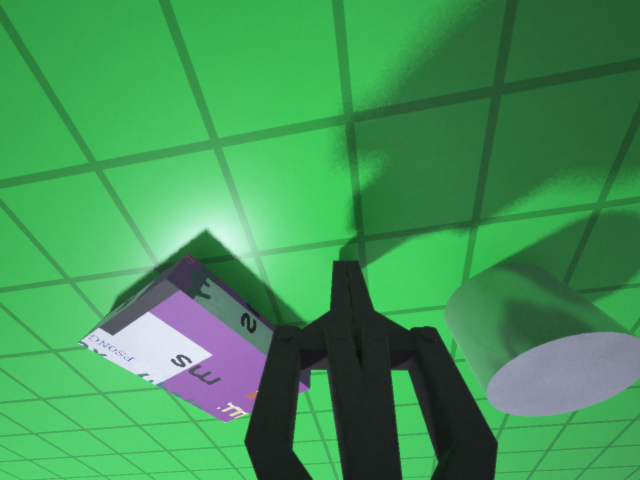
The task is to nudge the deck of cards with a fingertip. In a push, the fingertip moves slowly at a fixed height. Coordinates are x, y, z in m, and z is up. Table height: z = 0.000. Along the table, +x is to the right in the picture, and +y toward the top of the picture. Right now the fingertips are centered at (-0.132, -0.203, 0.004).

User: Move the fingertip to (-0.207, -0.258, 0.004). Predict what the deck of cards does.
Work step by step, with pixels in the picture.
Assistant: The push goes from (345, 270) to (203, 350).
In the picture, it goes mostly left.
The center of mass is at (210, 351). Projected to the push's height, it's at (213, 343).
The push's line passes through the center of mass.
Pushing left, through the center of mass, slides it with almost no turn.
Answer: It slides along with almost no turn.
